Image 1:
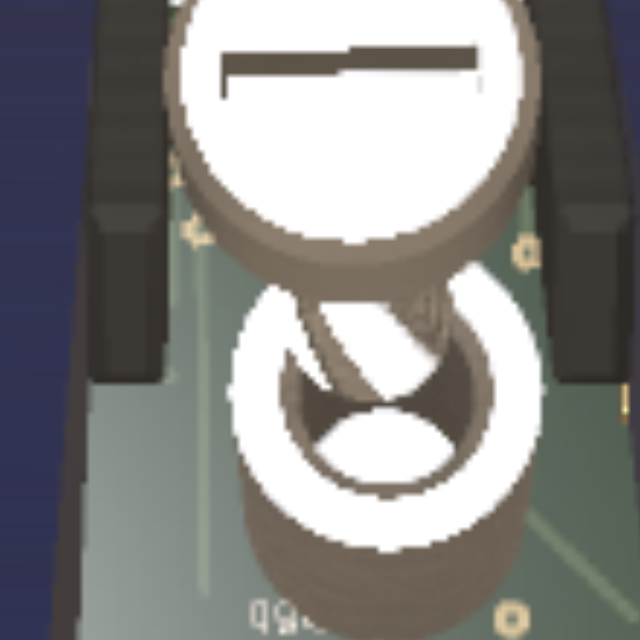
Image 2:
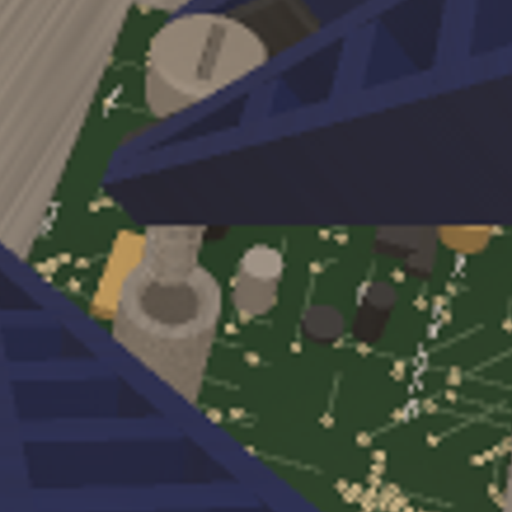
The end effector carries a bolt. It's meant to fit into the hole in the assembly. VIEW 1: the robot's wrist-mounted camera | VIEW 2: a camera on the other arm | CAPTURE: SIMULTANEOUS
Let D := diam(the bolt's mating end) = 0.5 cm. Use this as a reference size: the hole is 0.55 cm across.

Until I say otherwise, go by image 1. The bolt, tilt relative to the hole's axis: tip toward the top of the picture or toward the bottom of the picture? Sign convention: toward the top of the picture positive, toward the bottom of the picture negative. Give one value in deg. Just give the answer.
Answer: 0
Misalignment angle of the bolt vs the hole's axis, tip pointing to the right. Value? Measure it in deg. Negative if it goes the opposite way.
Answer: +1
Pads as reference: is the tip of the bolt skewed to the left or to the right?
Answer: Right
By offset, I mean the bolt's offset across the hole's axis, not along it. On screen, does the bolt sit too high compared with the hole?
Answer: Yes
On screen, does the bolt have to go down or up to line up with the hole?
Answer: Down
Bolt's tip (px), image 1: (370, 322)
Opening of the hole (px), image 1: (386, 389)
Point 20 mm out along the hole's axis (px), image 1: (388, 229)
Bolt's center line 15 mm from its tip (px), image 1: (360, 196)
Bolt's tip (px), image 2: (168, 264)
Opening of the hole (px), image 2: (171, 297)
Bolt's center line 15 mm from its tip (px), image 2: (190, 155)
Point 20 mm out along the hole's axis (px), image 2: (202, 153)
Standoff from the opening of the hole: 5.1 mm
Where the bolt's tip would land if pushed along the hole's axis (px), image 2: (160, 298)
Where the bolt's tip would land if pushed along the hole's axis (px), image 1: (370, 360)
